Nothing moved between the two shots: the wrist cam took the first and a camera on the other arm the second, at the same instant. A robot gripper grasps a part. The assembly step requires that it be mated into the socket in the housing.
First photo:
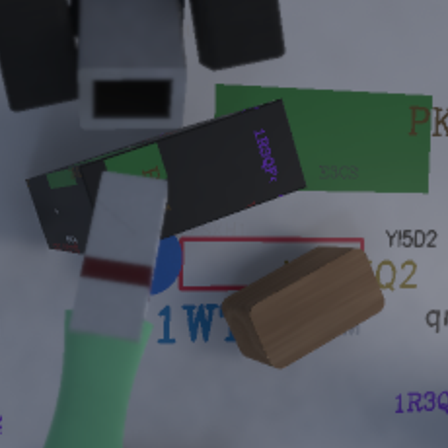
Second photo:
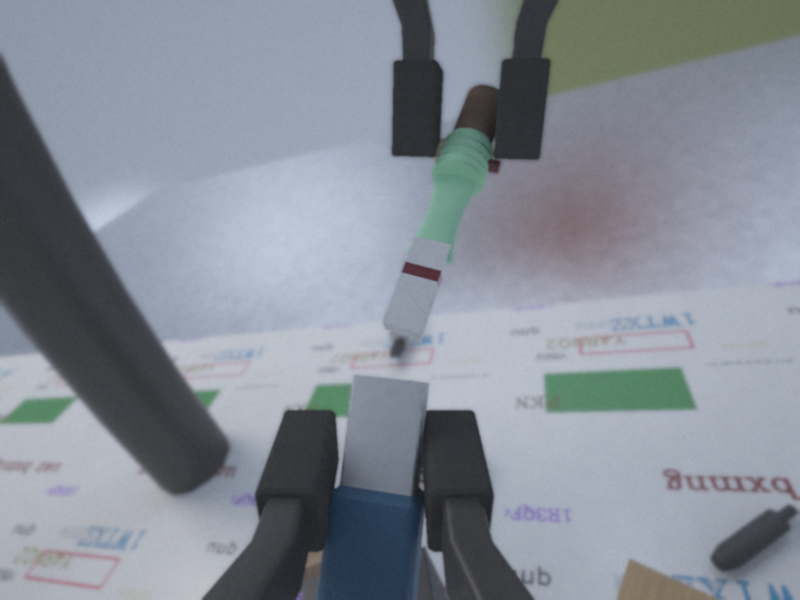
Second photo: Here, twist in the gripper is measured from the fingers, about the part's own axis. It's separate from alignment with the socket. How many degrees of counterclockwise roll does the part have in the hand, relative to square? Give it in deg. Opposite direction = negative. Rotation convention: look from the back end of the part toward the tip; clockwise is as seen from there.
1
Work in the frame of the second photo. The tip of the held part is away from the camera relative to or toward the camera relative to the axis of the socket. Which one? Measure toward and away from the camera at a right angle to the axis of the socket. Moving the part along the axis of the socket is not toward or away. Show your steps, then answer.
The second photo: tip at (401, 331), socket at (392, 378)
The first photo: tip at (135, 184), socket at (131, 99)
Let g be the gap along the axis, d the offset away from the second photo's camera, and s the offset to the right in the second photo
s ≈ 0.7 mm
In the second photo it looks 9.9 mm out along the axis: 1.0 g + 0.01 d = 9.9
In the first photo it looks 10.6 mm out along the axis: 0.64 g + 0.77 d + 0.08 s = 10.6
Solving: g = 9.8 mm, d = 5.5 mm
So: Away
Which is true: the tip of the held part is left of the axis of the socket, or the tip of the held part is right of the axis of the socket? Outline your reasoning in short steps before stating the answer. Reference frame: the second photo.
Tip at (401, 331), socket at (392, 378)
Gap along the axis ≈ 9.8 mm
Pushed straight in, it lands at (396, 378)
Its miss has a component of 3.5 px right
Scale that way ≈ 4.98 px/mm
Offset = 3.5 / 4.98 = 0.7 mm
So: Right
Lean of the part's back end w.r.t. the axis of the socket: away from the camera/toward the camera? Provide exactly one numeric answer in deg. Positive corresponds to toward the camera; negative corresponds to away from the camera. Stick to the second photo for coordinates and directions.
-12
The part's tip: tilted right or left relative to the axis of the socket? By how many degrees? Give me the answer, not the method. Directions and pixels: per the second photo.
Left, 13°
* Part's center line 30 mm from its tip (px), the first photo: (91, 407)
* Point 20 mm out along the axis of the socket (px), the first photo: (137, 213)
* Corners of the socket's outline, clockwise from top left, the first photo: (95, 81), (169, 81), (167, 116), (95, 116)
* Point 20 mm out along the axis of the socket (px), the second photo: (403, 278)
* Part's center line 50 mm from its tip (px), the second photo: (467, 150)
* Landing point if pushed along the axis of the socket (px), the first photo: (132, 132)
